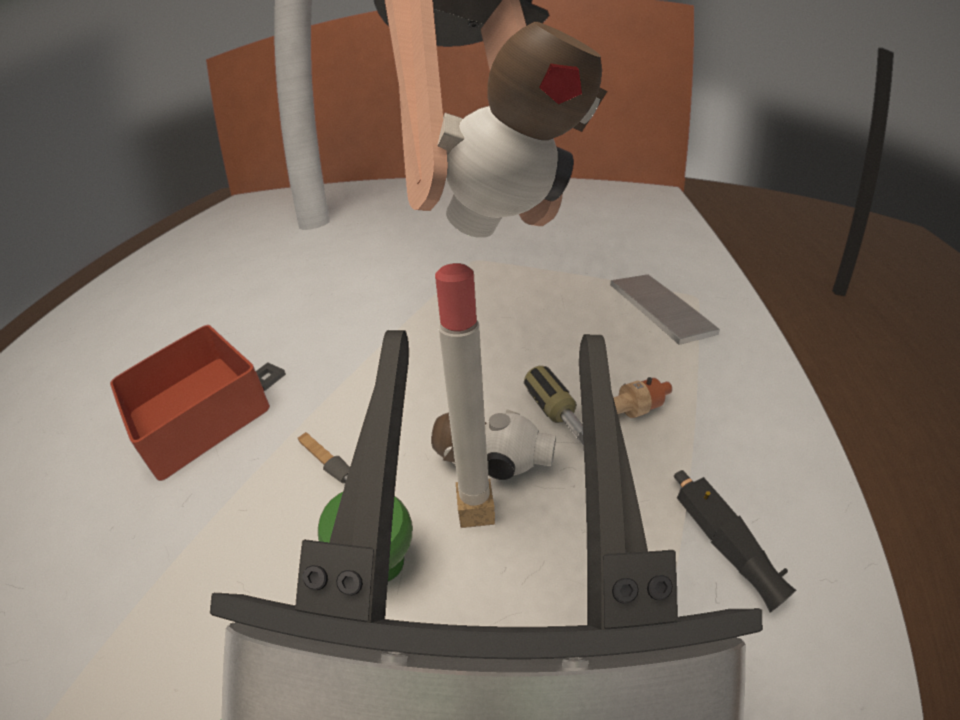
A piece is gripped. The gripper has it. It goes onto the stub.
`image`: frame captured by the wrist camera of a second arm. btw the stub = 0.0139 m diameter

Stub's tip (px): (454, 268)
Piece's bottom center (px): (470, 220)
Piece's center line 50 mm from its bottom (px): (535, 96)
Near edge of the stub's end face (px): (454, 275)
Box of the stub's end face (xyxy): [439, 263, 468, 275]
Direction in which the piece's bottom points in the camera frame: [-0.39, 0.56, 0.73]
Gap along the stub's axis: 15.5 mm
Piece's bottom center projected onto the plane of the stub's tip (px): (472, 261)
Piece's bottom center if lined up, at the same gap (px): (450, 227)

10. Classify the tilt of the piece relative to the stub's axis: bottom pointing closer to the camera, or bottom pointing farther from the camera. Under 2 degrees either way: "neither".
Farther

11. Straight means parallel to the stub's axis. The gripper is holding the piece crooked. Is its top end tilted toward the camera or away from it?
toward

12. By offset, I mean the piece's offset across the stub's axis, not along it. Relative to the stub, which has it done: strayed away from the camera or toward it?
away

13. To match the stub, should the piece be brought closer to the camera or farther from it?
Closer

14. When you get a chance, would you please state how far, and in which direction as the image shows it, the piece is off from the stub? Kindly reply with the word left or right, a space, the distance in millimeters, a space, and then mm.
right 6.8 mm

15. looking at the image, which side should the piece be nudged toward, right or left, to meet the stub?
left
